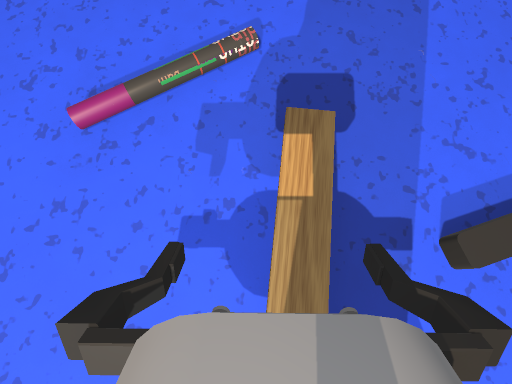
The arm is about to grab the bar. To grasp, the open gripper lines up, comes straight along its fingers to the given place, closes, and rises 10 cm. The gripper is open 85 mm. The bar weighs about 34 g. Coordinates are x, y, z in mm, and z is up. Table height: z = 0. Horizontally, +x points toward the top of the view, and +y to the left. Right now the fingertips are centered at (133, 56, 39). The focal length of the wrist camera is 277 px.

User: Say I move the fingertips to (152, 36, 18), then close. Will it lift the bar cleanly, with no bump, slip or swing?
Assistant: No
